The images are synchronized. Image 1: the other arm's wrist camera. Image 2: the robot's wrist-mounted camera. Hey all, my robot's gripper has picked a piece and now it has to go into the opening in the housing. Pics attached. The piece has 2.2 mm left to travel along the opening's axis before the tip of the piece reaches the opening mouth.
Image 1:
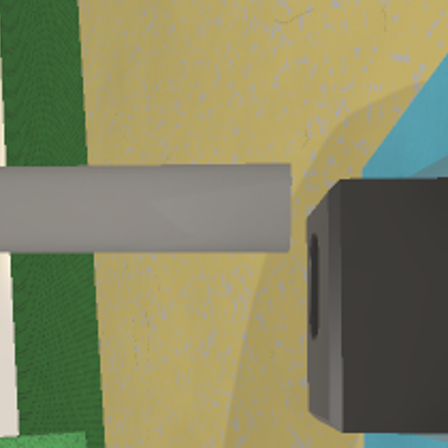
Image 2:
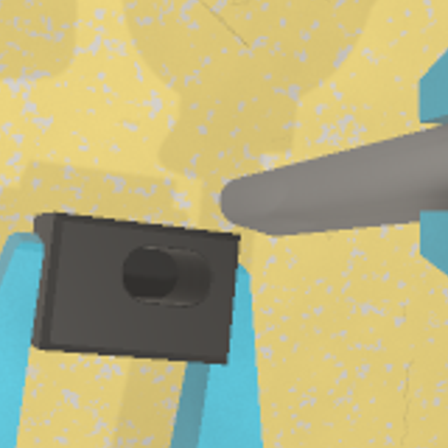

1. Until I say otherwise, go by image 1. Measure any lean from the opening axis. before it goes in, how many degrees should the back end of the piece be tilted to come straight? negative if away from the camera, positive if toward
+3°
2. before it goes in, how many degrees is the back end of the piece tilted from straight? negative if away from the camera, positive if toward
-3°
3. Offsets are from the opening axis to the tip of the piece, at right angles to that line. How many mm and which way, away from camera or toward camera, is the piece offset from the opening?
17.6 mm away from the camera.
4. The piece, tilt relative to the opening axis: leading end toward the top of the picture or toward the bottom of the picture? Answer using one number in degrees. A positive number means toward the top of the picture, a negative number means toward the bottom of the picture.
0
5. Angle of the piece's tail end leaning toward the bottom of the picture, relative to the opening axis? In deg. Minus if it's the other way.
0
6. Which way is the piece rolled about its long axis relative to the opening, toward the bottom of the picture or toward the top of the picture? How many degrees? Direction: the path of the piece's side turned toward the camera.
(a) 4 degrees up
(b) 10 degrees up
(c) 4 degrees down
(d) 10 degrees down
d
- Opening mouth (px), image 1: (313, 286)
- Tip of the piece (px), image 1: (289, 208)
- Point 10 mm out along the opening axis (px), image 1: (255, 286)
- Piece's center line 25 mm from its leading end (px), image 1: (160, 208)
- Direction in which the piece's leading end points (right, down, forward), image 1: [0.99, 0.01, -0.11]
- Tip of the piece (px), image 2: (258, 207)
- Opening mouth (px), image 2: (168, 276)
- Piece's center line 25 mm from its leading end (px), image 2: (315, 197)
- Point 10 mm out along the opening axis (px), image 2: (184, 278)
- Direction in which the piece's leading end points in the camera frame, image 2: [-0.31, 0.08, 0.95]
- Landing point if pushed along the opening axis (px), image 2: (254, 207)
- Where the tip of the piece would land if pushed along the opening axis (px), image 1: (301, 207)
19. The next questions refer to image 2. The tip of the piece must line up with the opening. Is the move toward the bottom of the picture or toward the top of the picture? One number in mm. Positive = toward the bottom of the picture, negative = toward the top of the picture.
13.7
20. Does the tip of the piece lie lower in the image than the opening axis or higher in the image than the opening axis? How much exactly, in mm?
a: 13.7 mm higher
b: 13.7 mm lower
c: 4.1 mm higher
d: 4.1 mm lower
a
